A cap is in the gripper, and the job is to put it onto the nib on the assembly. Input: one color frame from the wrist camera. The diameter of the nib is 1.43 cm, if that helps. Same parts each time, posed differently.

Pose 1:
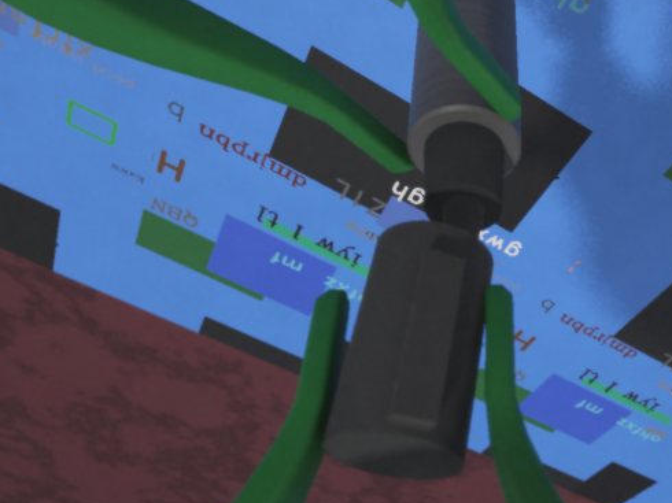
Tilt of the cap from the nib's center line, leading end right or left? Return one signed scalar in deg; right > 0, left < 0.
7

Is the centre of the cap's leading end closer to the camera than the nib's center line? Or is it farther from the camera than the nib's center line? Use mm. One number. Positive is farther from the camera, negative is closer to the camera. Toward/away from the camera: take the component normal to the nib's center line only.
-2.0

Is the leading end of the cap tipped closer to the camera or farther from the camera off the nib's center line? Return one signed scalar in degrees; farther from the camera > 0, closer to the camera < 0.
-1
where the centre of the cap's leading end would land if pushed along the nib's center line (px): (436, 243)

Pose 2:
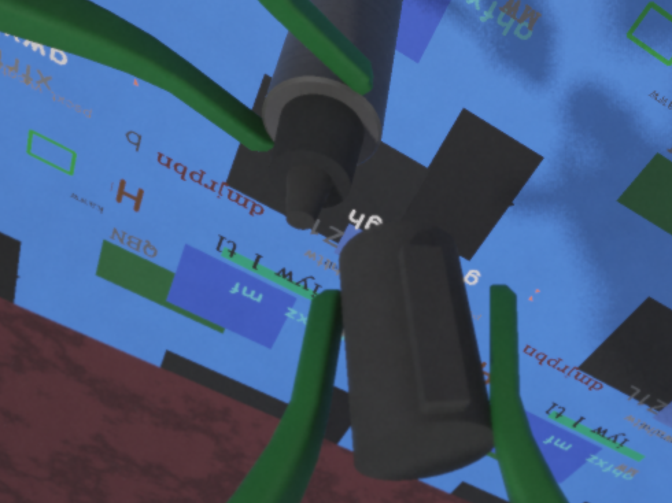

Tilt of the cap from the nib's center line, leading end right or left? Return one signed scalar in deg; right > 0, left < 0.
-11
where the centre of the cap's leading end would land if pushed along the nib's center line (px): (402, 230)

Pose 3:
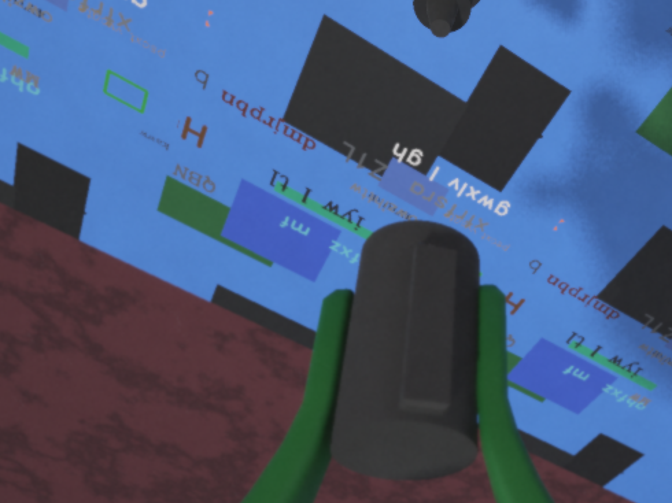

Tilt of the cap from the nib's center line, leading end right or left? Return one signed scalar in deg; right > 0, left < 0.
0

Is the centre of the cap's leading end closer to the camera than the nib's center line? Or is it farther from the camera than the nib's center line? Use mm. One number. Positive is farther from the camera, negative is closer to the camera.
0.0

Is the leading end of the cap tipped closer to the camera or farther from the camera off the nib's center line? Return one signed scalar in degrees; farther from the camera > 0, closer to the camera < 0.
0
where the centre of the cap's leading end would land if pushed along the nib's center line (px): (440, 28)

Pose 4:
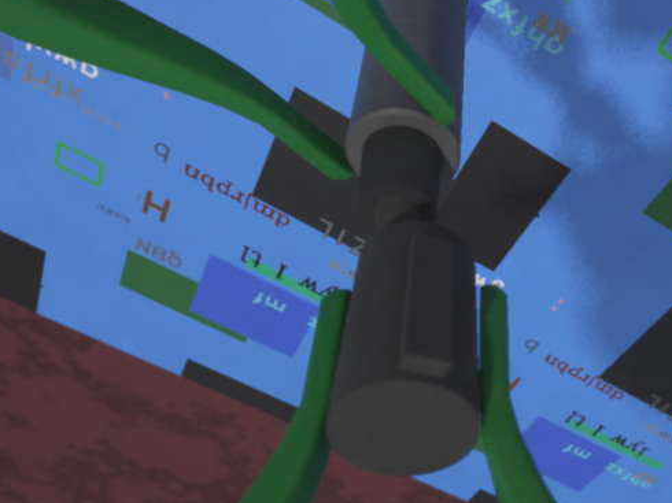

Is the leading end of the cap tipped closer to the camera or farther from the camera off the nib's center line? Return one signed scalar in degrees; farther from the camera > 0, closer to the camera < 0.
13
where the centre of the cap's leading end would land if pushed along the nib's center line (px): (418, 254)

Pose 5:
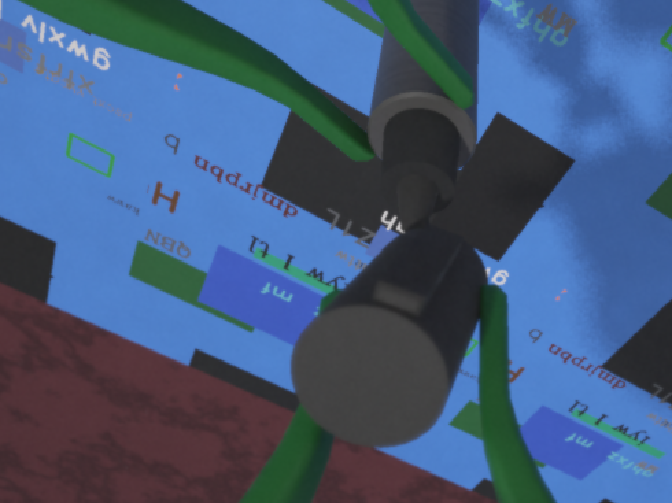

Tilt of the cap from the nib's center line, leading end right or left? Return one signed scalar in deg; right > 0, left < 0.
12

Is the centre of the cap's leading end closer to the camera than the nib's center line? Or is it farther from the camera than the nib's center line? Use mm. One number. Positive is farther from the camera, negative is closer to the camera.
0.6

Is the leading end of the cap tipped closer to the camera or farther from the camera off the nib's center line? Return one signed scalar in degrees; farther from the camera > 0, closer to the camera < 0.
30
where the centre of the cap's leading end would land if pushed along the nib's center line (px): (435, 231)

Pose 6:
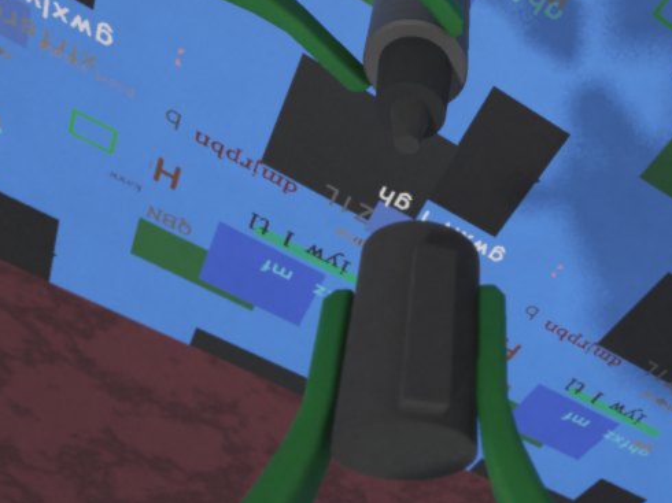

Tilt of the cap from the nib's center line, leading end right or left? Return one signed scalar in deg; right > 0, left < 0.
0

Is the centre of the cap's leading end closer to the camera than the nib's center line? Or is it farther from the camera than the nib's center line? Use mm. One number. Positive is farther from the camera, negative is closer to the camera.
1.4

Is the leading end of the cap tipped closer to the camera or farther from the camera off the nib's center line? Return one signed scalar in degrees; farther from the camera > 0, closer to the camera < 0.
0
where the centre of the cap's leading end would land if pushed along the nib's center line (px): (430, 153)

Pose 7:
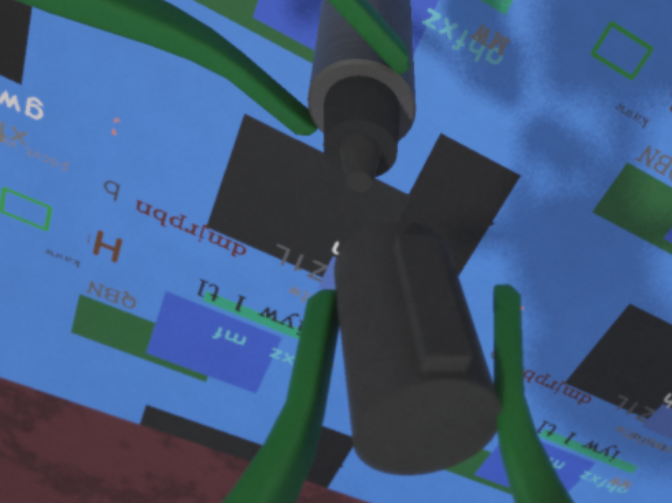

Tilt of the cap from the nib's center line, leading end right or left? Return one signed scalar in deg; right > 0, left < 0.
-7

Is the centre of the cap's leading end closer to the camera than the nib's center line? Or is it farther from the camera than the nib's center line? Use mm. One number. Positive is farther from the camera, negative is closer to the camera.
1.5

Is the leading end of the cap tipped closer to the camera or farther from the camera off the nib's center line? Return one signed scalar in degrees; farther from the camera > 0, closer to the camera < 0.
7
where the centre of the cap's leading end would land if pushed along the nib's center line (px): (393, 190)

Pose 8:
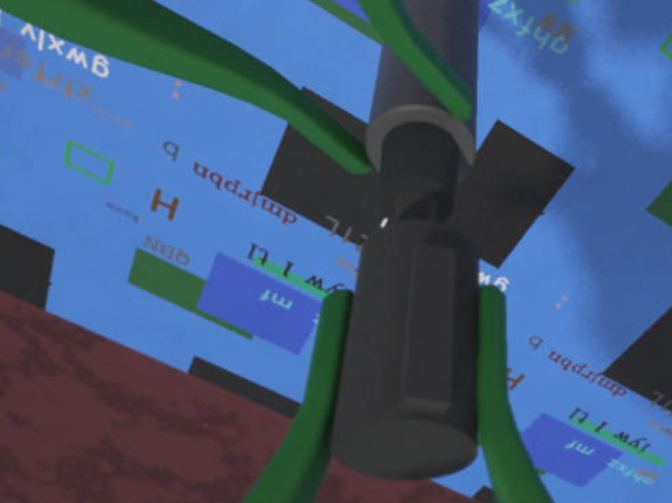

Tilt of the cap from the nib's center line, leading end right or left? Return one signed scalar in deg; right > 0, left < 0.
0

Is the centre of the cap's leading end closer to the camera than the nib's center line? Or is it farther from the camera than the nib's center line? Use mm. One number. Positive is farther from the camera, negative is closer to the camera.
-3.4

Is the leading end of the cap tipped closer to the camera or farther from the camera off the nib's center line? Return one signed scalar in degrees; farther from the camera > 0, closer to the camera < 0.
0
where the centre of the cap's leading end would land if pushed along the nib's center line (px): (423, 229)
